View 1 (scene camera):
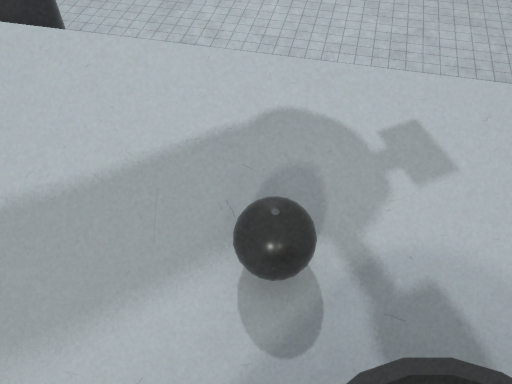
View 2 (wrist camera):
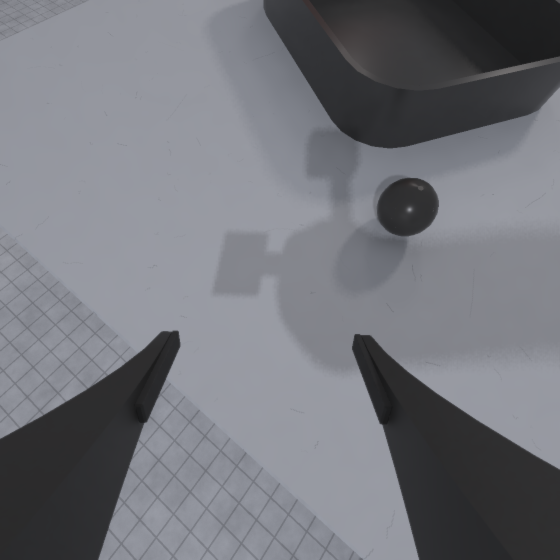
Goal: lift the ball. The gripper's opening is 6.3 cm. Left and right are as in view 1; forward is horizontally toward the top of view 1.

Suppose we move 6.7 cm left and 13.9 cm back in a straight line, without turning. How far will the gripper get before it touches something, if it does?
All the way
